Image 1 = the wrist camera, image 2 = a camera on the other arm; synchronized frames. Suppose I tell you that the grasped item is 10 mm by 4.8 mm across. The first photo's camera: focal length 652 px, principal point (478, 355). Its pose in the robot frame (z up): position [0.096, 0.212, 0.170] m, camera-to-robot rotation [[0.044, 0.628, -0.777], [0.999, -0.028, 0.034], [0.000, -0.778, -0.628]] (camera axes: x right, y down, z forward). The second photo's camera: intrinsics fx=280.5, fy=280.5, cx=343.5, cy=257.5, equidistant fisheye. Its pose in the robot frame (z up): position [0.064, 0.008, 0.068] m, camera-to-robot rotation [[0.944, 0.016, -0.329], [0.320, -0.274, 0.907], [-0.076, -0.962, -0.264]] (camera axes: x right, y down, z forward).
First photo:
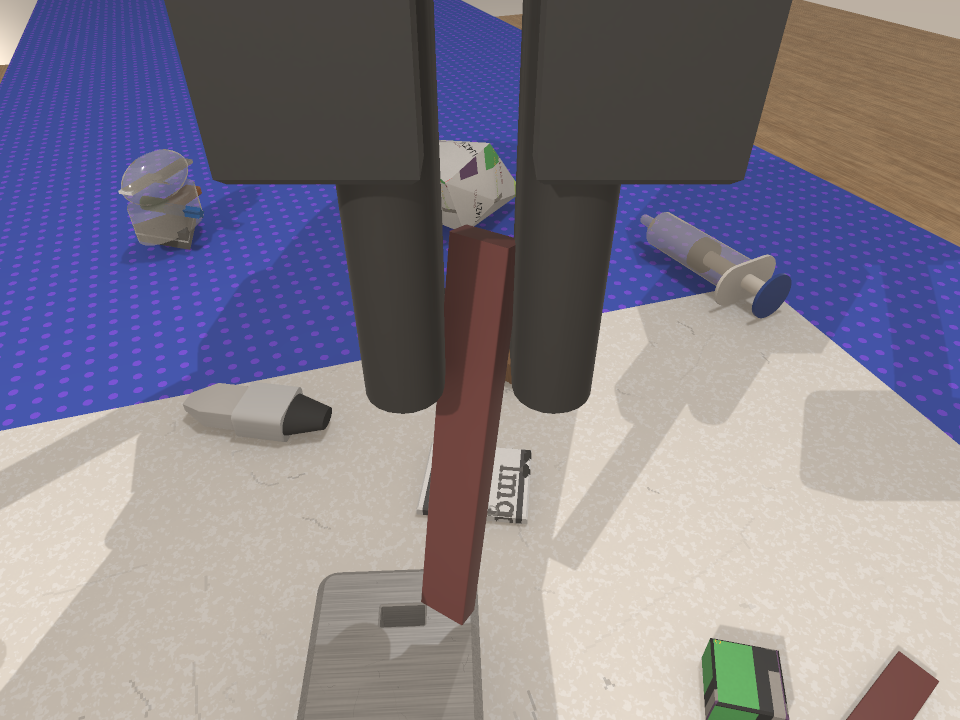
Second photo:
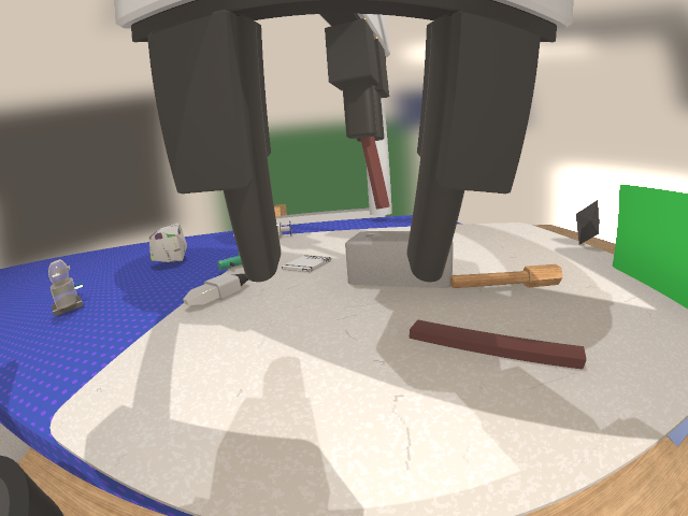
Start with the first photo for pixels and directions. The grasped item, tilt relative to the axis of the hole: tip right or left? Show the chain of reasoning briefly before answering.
Tip at (447, 605)
50 mm back along its center line: (469, 397)
If it were straight, that would be at (438, 431)
The difference has a component of 38.0 px right
At about 6.24 px/mm, that's 38.0 / 6.24 = 6.1 mm
Its top leans asin(6.1 / 50) = 7° that way, so its tip points left
=> left
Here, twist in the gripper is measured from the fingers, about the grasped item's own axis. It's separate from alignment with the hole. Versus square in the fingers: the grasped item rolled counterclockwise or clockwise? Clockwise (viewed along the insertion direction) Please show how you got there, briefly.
Across its tip, its midline runs from (427, 593) to (468, 617)
Square in the fingers, that would run from (423, 603) to (472, 607)
So it's rolled about 31° clockwise
=> clockwise
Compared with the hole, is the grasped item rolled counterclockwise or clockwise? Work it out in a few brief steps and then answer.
Across its tip, its midline runs from (427, 593) to (468, 617)
Matched to the hole, that would run from (422, 604) to (472, 606)
So it's rolled about 34° clockwise
=> clockwise
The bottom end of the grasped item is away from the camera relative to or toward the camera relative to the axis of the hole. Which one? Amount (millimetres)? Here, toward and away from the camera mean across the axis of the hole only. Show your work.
The first photo: tip at (447, 605), hole at (402, 615)
The second photo: tip at (383, 208), hole at (369, 235)
Let g be the gap along the axis, d the offset away from the first photo's camera, and s the offset to the right in the first photo
s ≈ 9.8 mm
In the first photo it looks 0.1 mm out along the axis: 0.5 g + 0.86 d - 0.05 s = 0.1
In the second photo it looks 19.3 mm out along the axis: 0.98 g + 0.03 d + 0.19 s = 19.3
Solving: g = 18.1 mm, d = -9.8 mm
=> toward, 9.8 mm
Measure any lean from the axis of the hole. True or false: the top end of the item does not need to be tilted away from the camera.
True
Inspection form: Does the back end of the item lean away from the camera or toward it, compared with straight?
The back end leans 9° away from the camera.
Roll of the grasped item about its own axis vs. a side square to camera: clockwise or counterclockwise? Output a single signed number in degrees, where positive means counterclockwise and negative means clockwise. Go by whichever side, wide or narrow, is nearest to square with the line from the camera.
-28
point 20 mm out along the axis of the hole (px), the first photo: (395, 564)
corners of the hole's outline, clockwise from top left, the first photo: (381, 605), (425, 603), (424, 624), (379, 626)
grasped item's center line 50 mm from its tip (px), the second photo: (368, 143)
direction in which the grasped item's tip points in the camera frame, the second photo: [0.20, 0.97, 0.11]
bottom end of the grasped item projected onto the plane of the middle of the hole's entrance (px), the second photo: (384, 232)
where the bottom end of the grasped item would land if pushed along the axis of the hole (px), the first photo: (450, 649)
